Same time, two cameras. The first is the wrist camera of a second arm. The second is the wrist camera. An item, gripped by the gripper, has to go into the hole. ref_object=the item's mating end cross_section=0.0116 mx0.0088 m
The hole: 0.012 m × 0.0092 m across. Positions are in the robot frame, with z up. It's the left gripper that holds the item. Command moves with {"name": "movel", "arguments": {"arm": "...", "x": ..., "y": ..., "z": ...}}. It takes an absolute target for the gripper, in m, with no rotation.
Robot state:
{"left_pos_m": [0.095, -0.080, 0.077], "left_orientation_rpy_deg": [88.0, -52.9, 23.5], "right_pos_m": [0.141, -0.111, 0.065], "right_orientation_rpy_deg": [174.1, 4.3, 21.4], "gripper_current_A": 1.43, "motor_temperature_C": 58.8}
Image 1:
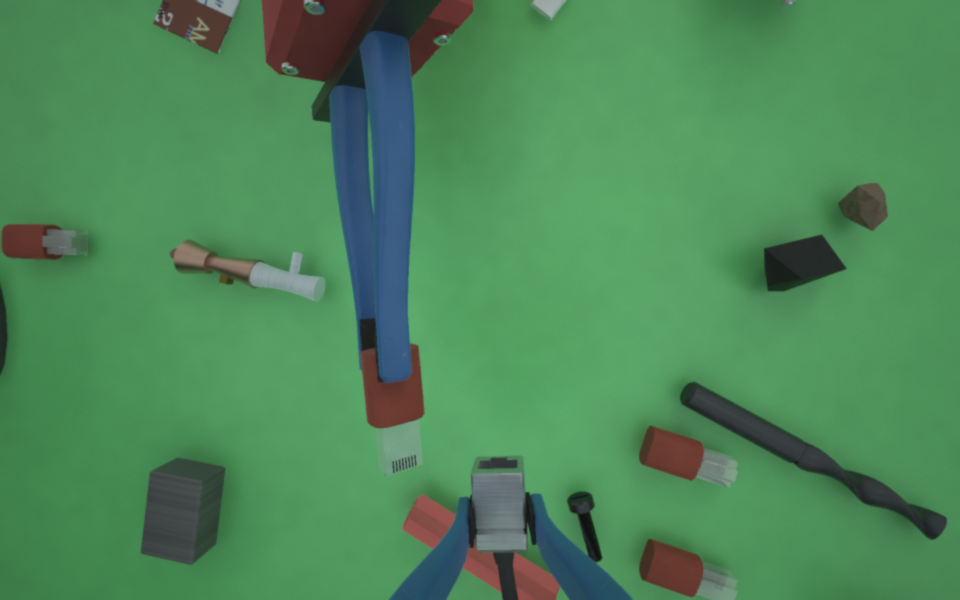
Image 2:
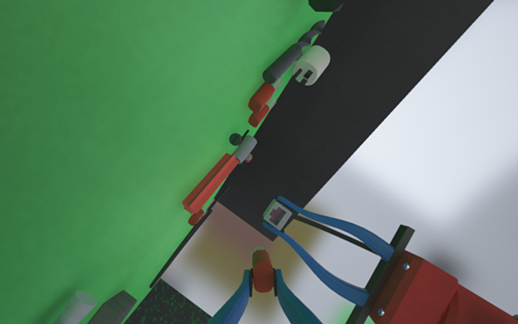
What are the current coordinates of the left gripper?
[0.095, -0.080, 0.077]

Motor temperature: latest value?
58.8 C
